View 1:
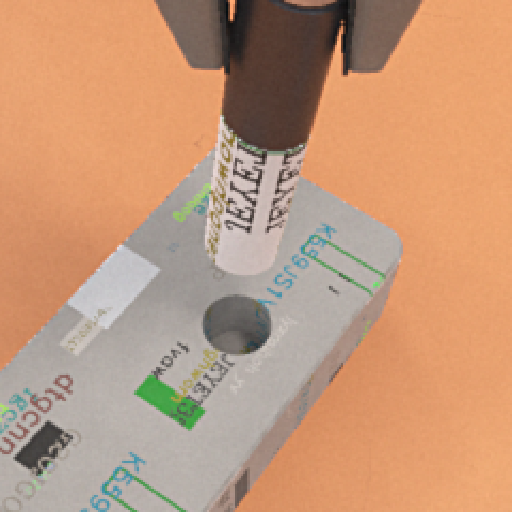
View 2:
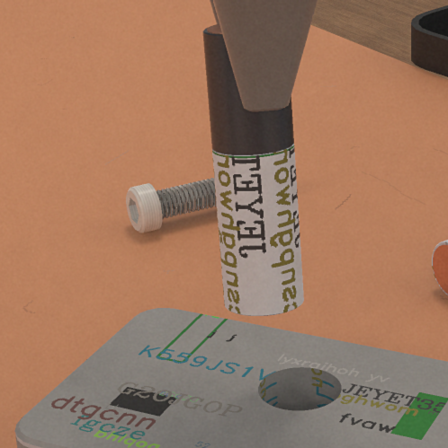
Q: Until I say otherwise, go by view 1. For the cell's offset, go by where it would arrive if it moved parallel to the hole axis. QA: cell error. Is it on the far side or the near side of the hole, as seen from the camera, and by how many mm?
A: Far side, 6 mm

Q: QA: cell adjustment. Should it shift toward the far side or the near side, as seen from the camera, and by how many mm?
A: Near side, 6 mm

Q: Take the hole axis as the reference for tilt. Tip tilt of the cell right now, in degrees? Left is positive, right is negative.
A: +8°

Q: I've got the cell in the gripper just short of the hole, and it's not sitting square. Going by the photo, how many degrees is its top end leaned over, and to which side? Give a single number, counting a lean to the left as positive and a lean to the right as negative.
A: -8°

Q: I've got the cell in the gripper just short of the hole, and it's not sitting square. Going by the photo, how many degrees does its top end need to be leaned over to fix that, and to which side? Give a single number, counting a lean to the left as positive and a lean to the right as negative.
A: 8°

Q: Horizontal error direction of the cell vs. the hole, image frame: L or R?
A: R
